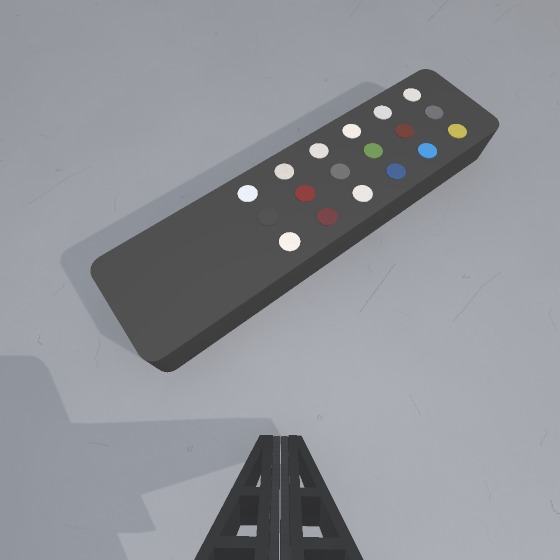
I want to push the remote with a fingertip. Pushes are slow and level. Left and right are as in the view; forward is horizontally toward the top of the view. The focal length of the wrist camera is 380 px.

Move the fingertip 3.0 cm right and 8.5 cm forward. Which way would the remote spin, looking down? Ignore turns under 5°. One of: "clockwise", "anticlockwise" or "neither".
anticlockwise

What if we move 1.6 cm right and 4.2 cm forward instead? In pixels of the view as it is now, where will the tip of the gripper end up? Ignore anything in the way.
(327, 308)

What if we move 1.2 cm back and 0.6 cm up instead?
(280, 494)

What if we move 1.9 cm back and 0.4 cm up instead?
(280, 524)
